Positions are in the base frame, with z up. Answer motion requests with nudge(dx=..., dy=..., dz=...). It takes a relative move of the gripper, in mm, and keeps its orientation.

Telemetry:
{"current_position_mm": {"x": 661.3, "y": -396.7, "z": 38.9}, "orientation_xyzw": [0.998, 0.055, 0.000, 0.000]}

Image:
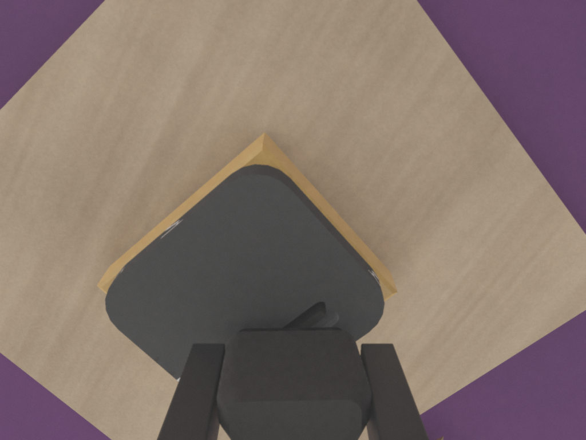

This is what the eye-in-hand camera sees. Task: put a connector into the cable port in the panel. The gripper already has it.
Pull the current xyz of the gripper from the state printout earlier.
{"x": 661.3, "y": -396.7, "z": 38.9}

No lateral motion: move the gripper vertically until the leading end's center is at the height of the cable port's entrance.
nudge(dx=0.0, dy=0.0, dz=-1.0)
